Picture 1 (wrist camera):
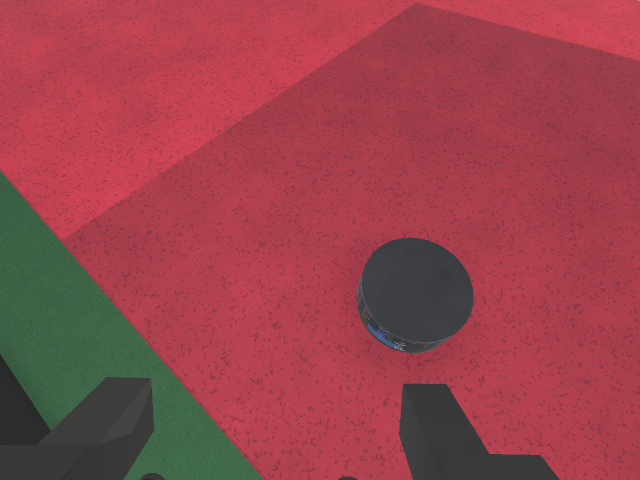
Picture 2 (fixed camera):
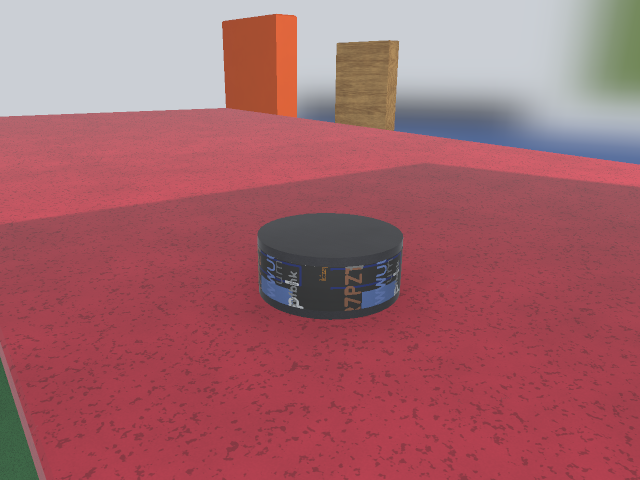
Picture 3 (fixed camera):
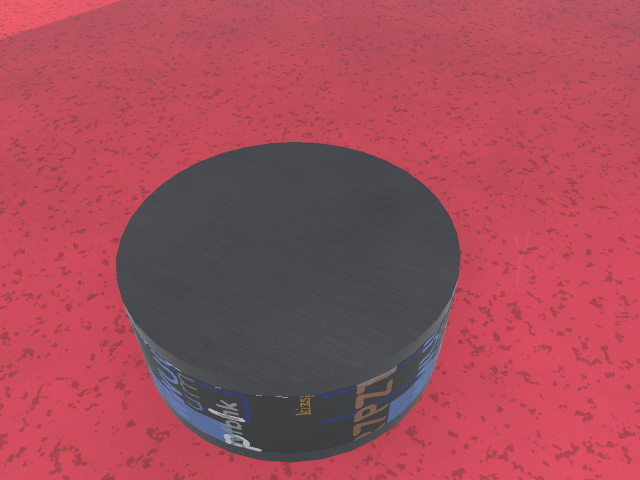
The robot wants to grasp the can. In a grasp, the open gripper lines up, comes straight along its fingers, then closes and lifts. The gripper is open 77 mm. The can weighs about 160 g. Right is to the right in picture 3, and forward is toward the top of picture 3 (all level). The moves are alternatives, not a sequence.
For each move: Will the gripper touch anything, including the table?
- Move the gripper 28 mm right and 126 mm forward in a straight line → No.
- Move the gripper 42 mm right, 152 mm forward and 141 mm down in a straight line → Yes.
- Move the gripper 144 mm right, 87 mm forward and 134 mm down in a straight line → Yes.
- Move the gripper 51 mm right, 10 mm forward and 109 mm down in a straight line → No.
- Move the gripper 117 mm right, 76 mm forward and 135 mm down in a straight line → Yes.
